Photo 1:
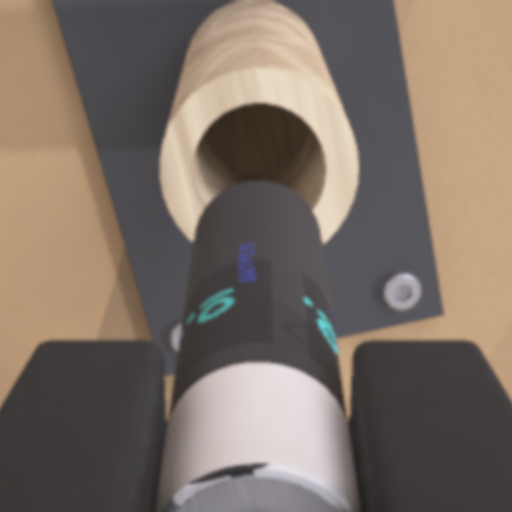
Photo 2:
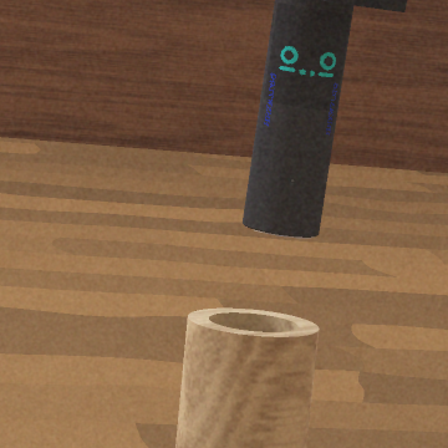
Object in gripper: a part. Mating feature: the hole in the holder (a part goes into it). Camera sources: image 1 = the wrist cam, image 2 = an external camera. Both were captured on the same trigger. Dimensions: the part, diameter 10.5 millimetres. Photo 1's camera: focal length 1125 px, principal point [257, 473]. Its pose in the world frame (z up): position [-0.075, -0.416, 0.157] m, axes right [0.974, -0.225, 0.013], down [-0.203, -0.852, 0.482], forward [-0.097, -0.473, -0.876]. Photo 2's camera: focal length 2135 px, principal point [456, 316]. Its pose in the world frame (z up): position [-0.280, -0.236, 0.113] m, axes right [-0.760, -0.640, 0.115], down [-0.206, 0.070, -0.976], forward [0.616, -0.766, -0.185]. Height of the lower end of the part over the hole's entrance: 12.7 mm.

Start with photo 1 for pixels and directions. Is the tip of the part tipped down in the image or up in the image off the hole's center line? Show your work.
Tip at [257, 242]
30 mm back along its center line: [257, 420]
If it were straight, that would be at [264, 398]
The difference has a component of 22.2 px down in the image
At about 15.4 px/mm, that's 22.2 / 15.4 = 1.4 mm
Its rear end leans asin(1.4 / 30) = 3° that way, so its tip points up in the image
=> Up
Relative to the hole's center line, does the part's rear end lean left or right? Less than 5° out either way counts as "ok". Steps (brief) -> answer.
Tip at [257, 242]
30 mm back along its center line: [257, 420]
If it were straight, that would be at [264, 398]
The difference has a component of 6.7 px left
At about 17.04 px/mm, that's 6.7 / 17.04 = 0.4 mm
Its rear end leans asin(0.4 / 30) = 1° that way, so its tip points right
=> ok
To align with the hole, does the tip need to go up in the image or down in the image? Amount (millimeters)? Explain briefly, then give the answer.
Tip at [257, 242], hole at [259, 172]
Gap along the axis ≈ 12.7 mm
Pushed straight in, it lands at [256, 200]
Its miss has a component of 28.7 px down in the image
Scale that way ≈ 10.98 px/mm
Offset = 28.7 / 10.98 = 2.6 mm
=> Up, 2.6 mm
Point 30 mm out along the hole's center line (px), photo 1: [265, 282]
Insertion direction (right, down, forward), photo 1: [-0.01, -0.48, 0.88]
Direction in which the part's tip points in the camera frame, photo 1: [0.00, -0.52, 0.85]
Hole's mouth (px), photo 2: [253, 322]
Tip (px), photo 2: [280, 231]
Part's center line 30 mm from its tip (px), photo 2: [313, 11]
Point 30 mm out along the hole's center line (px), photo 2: [275, 103]
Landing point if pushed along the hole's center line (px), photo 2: [271, 322]
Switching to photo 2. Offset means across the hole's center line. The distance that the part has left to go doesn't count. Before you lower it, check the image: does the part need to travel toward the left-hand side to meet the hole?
Yes
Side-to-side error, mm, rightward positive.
2.4 mm
